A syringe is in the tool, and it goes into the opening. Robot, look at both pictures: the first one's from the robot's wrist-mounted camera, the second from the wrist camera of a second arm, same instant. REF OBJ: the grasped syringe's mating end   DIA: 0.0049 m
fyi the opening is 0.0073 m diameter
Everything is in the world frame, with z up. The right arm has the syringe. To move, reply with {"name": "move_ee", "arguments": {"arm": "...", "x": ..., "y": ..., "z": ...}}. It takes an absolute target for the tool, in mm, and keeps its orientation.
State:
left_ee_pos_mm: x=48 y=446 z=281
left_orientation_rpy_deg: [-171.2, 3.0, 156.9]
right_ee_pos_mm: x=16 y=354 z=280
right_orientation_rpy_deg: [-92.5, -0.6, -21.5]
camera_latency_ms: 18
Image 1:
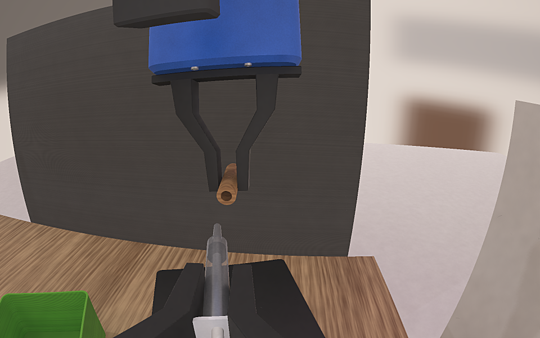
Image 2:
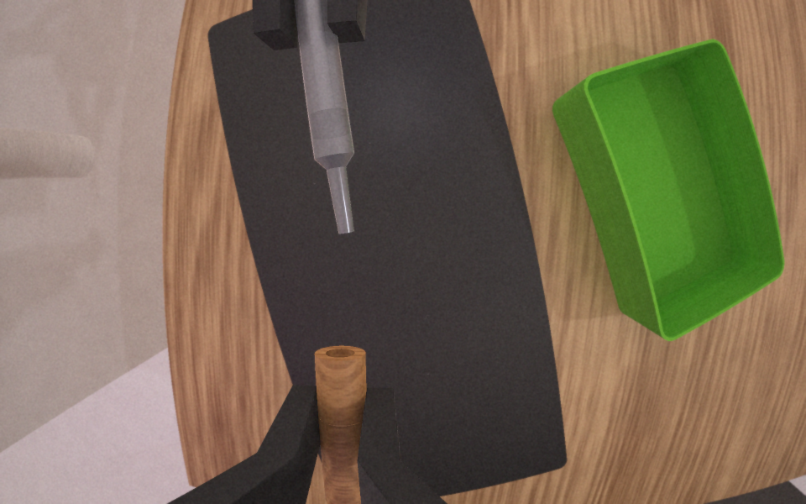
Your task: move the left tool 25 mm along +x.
{"name": "move_ee", "arguments": {"arm": "left", "x": 73, "y": 446, "z": 281}}
